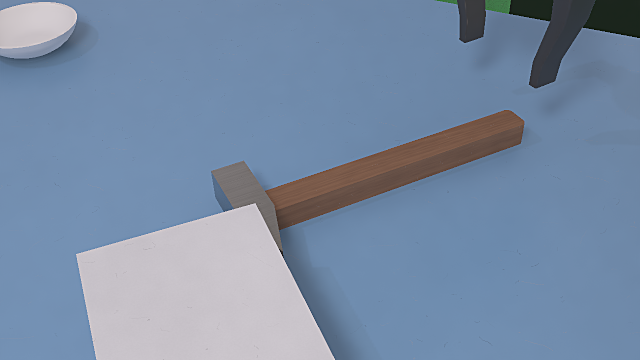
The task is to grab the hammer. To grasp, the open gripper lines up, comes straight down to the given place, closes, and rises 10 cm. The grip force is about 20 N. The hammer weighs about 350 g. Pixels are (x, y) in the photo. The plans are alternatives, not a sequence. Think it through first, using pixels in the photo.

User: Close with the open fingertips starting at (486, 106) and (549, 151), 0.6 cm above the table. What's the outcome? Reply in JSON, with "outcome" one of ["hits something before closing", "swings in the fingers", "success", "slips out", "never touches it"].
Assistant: Way in: clear.
The fingers overlap it by 1.2 cm from their tips.
Width at the pads: 2.0 cm
Once gripped, the pads press on it head-on.
Weight: about 350 g
Center of mass: (269, 205), 19.3 cm horizontally from the middle of where it's gripped
That's more twist than the pads can resist.
Answer: {"outcome": "swings in the fingers"}

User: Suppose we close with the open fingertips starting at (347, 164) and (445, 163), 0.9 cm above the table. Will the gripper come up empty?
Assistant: Way in: a finger hits the hammer at (456, 147).
Answer: Yes.
